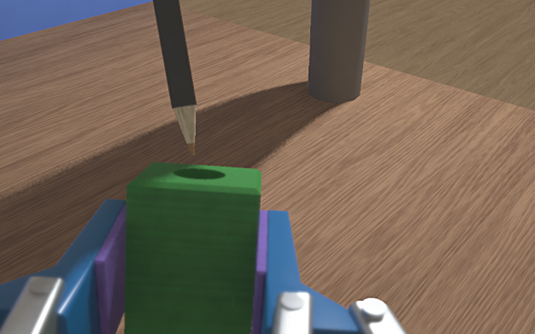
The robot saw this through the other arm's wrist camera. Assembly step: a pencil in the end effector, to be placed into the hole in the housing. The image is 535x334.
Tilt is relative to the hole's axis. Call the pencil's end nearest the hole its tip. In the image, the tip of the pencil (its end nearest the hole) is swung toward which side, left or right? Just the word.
right
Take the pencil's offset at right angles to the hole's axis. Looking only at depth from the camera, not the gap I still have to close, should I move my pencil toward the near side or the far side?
Toward the near side.
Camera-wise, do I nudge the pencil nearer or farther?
nearer
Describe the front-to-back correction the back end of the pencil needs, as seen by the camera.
Leaning toward the camera
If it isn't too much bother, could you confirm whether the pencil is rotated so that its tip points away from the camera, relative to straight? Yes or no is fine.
No
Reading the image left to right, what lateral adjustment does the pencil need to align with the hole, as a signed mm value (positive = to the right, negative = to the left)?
+2.1 mm
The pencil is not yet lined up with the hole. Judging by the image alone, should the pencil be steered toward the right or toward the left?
Toward the right
